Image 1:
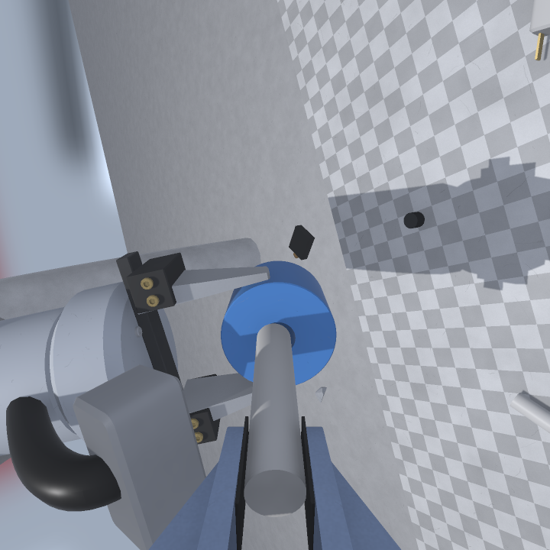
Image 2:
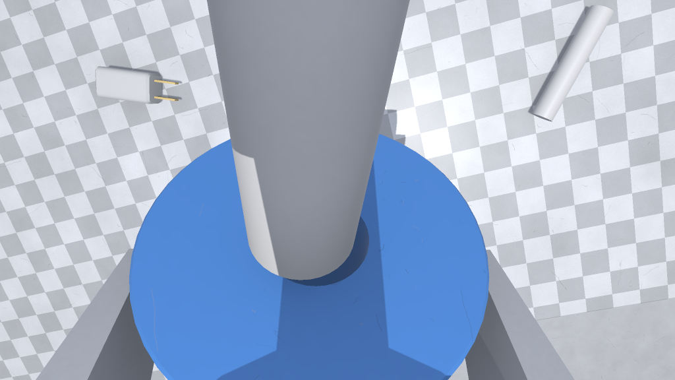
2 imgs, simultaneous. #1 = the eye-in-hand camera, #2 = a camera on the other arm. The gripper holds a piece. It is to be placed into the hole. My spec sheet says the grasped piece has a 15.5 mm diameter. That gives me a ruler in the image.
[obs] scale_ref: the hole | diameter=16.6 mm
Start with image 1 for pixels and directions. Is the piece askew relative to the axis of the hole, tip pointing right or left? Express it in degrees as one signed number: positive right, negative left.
0
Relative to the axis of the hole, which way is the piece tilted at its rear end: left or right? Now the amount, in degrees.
0°
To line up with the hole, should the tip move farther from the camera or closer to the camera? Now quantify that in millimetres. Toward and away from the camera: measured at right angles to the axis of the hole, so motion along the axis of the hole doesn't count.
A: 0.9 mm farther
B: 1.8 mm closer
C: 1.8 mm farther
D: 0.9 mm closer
C
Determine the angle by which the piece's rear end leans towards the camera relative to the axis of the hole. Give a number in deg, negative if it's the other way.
-2
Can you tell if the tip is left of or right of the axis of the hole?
Left
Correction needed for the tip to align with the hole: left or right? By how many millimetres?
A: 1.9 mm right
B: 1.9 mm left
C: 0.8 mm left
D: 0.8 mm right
A
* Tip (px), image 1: [273, 338]
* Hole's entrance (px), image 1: [277, 338]
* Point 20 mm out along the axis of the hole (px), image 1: [278, 360]
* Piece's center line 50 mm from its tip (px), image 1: [274, 413]
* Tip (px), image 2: [302, 231]
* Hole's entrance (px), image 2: [316, 236]
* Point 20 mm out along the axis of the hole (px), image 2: [317, 143]
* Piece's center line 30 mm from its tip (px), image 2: [308, 35]
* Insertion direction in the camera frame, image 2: [-0.05, 0.62, 0.78]
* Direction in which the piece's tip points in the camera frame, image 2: [-0.09, 0.62, 0.78]
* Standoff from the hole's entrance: 3.9 mm
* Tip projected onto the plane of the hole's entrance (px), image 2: [302, 245]
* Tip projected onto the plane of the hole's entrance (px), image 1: [273, 335]
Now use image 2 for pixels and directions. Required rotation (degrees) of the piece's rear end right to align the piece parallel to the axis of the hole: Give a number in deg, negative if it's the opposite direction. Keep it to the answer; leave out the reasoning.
-2
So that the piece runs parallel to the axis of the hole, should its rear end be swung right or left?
Left
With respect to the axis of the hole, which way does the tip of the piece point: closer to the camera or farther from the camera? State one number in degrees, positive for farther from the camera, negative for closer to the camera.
0
